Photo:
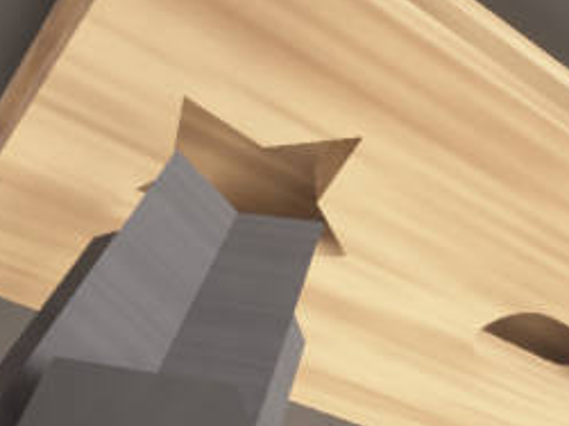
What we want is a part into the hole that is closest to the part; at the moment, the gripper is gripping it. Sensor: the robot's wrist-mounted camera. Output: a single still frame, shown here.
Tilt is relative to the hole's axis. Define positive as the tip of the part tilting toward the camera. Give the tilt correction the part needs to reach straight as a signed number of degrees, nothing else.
12.9
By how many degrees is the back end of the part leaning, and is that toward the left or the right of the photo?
16.6°, toward the left.
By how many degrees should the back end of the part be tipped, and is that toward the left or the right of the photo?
16.6°, toward the right.
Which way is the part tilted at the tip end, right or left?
Right
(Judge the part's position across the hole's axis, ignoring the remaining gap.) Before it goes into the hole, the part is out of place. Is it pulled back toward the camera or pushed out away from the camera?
Pulled back
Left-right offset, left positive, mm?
2.9 mm
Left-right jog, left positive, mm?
-2.9 mm
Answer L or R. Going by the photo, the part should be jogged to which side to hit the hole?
R
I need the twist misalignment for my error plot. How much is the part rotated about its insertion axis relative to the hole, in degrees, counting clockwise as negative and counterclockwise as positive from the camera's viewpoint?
-3.0°
